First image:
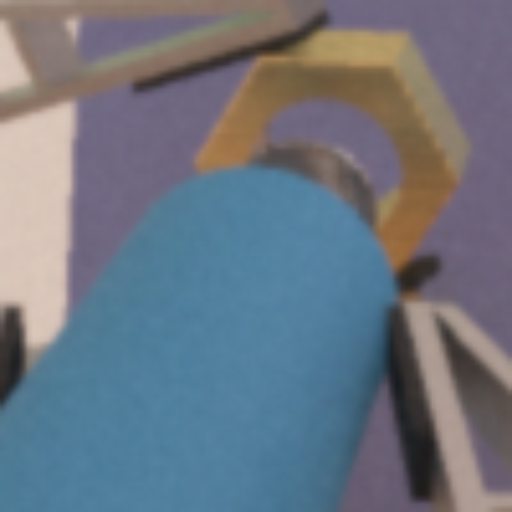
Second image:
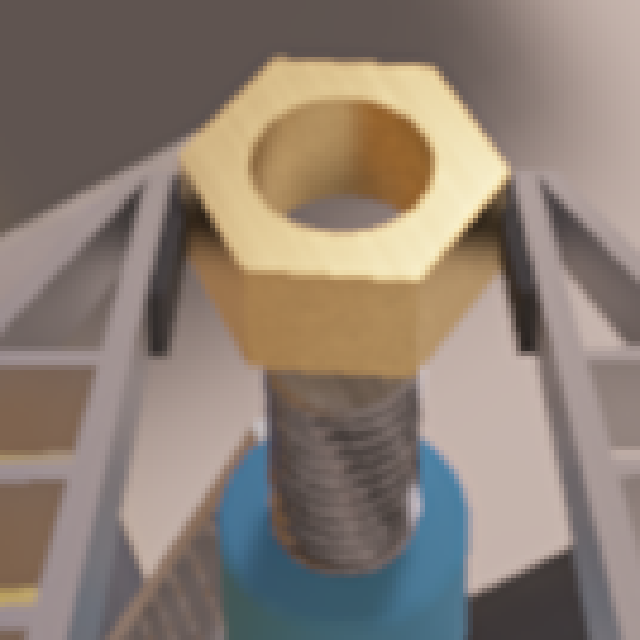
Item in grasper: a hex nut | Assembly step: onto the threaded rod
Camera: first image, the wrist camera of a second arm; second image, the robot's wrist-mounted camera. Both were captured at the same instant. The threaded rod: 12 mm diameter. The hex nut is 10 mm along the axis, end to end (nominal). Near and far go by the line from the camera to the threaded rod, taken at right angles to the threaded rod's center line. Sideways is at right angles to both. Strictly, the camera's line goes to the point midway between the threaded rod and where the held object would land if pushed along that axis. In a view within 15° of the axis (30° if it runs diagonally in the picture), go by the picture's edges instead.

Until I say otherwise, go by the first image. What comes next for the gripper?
It's lined up and straight, so guide it straight on.
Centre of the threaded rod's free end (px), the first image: [306, 208]
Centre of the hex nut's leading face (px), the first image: [324, 173]
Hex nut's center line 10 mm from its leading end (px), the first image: [342, 138]
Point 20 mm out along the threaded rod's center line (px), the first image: [344, 135]
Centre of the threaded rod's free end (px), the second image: [343, 348]
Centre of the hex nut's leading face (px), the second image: [343, 263]
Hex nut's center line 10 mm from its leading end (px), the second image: [342, 165]
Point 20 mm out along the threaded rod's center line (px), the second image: [342, 155]
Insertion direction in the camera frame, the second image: [0.00, 0.81, 0.59]
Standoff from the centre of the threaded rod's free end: 0.92 cm
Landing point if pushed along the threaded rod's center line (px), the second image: [343, 348]
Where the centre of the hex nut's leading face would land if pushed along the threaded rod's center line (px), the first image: [306, 208]
